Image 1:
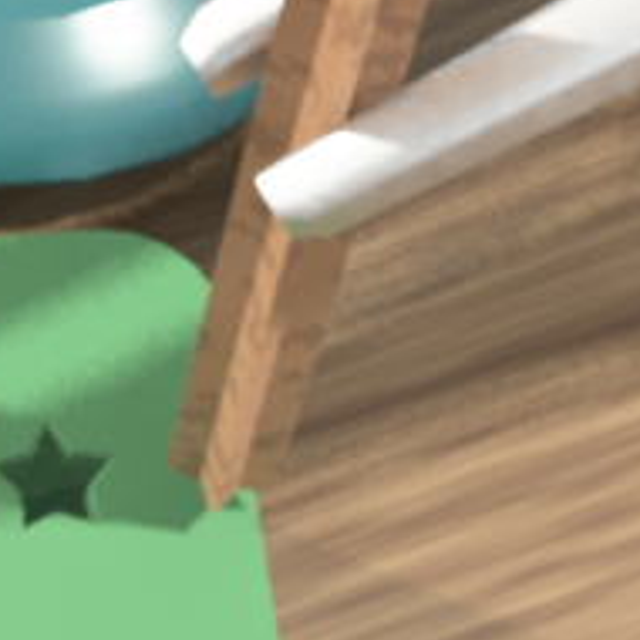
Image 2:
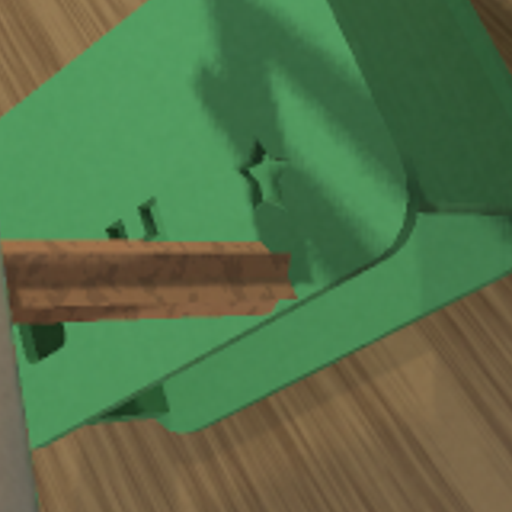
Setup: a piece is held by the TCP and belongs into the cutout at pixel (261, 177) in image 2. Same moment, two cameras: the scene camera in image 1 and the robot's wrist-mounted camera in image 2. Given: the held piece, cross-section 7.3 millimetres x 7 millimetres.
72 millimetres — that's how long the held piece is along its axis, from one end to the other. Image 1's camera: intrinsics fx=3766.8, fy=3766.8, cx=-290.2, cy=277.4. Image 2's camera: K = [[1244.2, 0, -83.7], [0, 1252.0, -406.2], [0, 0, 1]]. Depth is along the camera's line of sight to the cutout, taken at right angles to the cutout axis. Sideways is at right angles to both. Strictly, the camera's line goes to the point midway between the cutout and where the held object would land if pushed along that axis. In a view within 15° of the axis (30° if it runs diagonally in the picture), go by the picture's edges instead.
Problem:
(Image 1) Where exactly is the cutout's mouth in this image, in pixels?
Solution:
(54, 479)
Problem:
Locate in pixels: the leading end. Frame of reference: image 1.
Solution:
(222, 464)
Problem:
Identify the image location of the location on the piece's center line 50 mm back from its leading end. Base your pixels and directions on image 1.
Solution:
(335, 65)
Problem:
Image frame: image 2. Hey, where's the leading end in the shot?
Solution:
(274, 277)
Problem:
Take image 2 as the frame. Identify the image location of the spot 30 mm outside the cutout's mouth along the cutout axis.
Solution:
(78, 168)
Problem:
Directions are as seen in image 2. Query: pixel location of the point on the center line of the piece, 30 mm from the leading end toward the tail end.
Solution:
(80, 280)
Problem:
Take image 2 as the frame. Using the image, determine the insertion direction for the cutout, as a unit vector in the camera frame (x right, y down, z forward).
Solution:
[0.81, 0.27, 0.52]
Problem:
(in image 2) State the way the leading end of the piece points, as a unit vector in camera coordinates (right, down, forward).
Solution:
[0.81, 0.27, 0.52]
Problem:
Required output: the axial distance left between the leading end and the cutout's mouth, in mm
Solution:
3.2 mm
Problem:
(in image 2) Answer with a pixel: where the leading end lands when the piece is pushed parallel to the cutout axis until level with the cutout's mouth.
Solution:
(292, 276)
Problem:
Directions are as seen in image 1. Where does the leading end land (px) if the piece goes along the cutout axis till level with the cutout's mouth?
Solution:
(216, 485)
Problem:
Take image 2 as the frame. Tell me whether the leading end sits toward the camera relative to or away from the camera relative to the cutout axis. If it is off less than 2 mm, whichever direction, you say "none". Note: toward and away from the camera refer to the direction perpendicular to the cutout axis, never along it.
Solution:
toward
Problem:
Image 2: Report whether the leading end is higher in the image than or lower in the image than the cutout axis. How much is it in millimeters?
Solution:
lower, 10.5 mm
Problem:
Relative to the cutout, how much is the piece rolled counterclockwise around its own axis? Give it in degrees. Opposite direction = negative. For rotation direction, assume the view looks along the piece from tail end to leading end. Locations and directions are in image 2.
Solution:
17
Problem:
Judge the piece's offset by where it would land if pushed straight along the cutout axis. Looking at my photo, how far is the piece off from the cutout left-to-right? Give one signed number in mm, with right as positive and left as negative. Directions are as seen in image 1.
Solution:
+10.6 mm
